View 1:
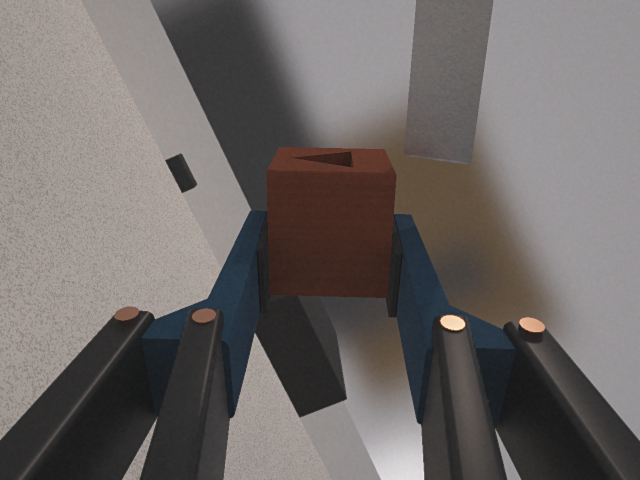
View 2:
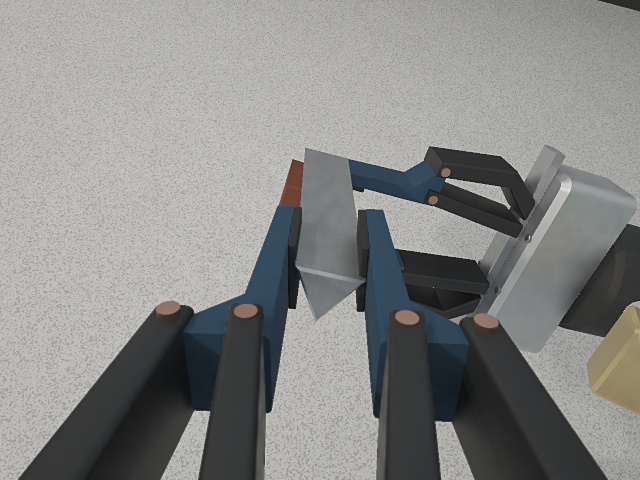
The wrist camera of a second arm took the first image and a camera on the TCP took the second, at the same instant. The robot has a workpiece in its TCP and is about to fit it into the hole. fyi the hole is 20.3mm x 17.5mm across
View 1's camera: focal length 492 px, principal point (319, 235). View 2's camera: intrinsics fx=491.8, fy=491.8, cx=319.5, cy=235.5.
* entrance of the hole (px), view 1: (331, 158)
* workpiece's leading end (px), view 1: (441, 156)
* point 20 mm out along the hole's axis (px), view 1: (333, 85)
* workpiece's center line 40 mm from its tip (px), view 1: (459, 2)
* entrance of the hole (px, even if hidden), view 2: (307, 226)
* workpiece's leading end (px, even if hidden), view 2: (323, 164)
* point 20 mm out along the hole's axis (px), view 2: (305, 247)
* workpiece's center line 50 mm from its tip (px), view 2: (324, 214)
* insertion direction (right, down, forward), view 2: [0.03, -0.47, 0.88]
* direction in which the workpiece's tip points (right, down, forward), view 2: [0.00, -0.48, 0.88]
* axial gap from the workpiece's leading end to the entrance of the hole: 0.7 mm
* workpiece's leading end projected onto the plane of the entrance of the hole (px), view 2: (323, 163)
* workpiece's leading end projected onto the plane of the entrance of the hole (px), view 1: (441, 159)
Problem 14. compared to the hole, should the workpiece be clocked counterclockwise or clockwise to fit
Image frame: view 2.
clockwise
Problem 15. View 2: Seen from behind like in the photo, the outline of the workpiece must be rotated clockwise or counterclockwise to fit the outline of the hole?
clockwise
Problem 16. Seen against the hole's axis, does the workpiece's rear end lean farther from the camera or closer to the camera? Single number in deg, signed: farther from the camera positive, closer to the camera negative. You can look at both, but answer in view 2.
1
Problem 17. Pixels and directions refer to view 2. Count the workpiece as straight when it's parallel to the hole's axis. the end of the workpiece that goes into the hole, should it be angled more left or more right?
right
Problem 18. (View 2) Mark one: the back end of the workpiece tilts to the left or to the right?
right
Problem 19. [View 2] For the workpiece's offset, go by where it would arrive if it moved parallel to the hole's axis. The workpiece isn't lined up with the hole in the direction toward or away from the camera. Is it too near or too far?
Too near
